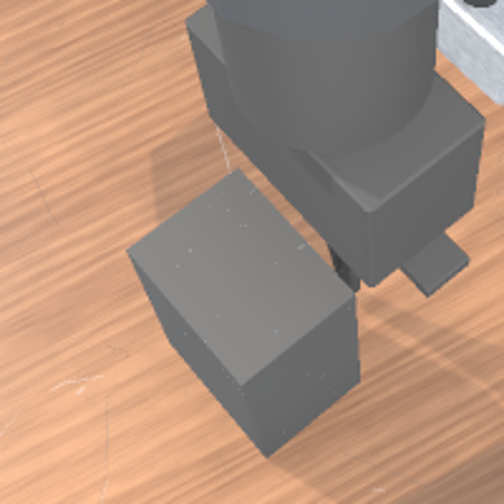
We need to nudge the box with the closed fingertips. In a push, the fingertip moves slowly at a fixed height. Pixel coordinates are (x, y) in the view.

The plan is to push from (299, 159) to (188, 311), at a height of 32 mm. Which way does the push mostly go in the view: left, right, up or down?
down

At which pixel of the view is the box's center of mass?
(253, 321)

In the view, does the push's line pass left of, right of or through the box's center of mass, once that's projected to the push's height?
Left of it

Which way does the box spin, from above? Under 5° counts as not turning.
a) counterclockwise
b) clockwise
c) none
a
